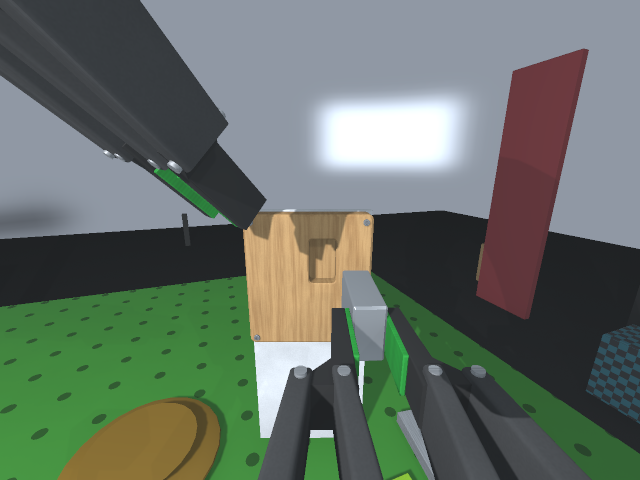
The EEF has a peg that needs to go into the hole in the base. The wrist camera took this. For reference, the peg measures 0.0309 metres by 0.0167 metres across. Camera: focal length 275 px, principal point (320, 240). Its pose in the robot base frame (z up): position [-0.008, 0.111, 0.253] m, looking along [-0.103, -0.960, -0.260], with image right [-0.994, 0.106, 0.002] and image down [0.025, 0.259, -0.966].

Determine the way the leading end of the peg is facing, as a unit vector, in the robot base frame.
[-0.07, -1.00, 0.02]
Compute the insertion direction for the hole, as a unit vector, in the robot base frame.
[-0.10, -1.00, 0.00]
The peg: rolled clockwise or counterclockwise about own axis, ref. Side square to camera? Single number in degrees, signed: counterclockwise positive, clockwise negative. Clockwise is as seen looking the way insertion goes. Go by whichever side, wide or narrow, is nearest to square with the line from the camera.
-19
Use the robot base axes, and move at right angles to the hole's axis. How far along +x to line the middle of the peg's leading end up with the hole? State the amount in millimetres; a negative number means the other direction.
+20
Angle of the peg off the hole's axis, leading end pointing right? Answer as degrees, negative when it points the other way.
-1
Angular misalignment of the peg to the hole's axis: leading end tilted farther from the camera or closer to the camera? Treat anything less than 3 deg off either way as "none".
none
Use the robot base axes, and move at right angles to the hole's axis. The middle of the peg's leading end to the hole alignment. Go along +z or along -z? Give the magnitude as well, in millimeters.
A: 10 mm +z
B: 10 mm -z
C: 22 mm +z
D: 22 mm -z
A
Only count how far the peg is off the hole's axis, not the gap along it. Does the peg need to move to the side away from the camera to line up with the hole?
No
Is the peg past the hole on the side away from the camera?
Yes
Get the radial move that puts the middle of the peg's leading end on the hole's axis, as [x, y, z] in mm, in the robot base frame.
[20.1, -2.0, 9.9]
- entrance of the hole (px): (322, 261)
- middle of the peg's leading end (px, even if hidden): (354, 291)
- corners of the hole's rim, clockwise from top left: (308, 239), (336, 239), (335, 283), (309, 283)
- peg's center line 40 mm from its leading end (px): (366, 328)
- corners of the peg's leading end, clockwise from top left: (344, 271), (366, 271), (364, 311), (342, 311)
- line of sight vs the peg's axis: 29 deg
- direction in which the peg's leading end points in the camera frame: [-0.04, -0.28, 0.96]
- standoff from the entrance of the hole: 30 mm
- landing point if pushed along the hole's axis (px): (349, 274)
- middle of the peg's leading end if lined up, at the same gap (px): (323, 277)
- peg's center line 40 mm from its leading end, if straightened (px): (364, 326)
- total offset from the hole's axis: 23 mm
